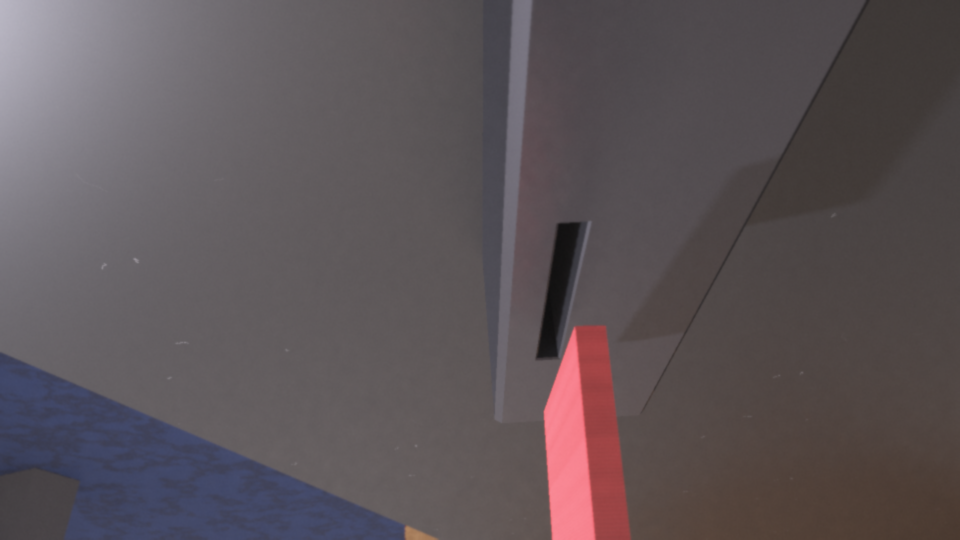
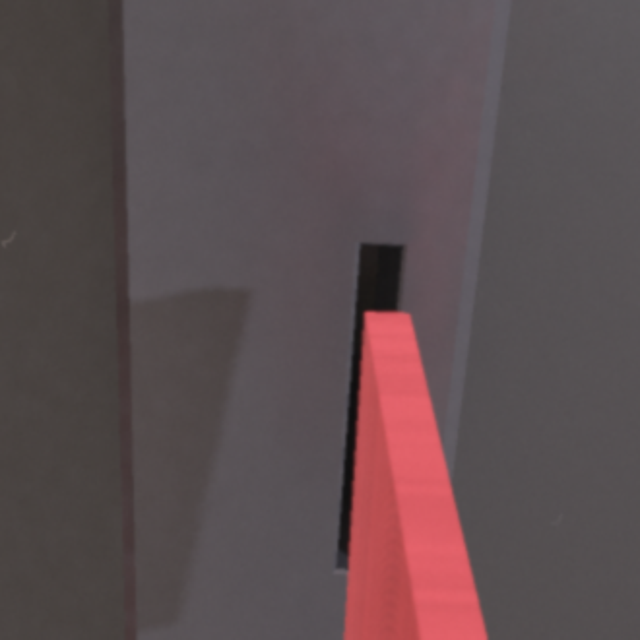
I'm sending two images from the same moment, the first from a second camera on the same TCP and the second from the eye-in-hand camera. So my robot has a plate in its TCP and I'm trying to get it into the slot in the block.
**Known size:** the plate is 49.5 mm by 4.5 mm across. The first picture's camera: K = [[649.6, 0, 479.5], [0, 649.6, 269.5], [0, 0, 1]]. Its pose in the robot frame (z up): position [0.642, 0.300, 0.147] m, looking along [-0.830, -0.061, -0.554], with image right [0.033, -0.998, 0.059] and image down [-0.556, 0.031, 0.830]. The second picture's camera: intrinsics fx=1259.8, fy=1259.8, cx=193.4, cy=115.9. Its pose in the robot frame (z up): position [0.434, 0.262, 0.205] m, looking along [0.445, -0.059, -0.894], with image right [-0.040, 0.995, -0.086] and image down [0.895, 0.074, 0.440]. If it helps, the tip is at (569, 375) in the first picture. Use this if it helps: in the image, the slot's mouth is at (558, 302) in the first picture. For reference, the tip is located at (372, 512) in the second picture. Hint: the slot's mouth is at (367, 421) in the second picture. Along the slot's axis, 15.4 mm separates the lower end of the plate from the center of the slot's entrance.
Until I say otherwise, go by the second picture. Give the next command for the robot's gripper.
Tilt the plate's rear end 3° left and 7° away from the camera, pivoting on its tip. Then slide it straight in.
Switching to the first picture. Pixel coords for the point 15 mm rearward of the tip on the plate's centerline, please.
(576, 460)
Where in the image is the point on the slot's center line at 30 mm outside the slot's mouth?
(581, 455)
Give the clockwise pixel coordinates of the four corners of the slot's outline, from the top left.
(558, 224), (588, 222), (558, 358), (537, 359)
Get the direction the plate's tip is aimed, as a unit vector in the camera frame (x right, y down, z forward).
[-0.02, -0.89, 0.45]
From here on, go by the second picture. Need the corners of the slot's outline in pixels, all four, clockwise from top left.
(359, 245), (403, 247), (373, 574), (335, 571)
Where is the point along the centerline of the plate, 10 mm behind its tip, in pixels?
(381, 573)
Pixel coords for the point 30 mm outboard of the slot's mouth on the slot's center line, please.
(378, 618)
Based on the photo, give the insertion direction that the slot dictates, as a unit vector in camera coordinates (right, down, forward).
[0.09, -0.44, 0.89]
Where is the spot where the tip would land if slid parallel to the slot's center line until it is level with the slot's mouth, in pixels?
(367, 420)
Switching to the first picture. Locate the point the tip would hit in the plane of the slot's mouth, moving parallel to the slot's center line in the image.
(558, 302)
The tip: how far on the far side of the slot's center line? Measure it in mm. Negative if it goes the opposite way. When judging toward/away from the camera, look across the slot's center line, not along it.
0
